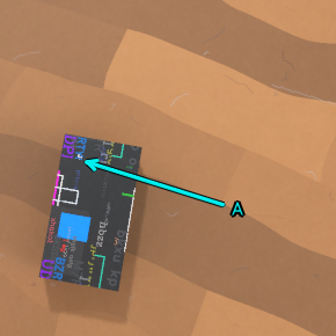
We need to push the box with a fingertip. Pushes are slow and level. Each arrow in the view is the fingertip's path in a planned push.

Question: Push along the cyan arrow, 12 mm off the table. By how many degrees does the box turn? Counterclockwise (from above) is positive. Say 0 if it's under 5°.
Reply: 47
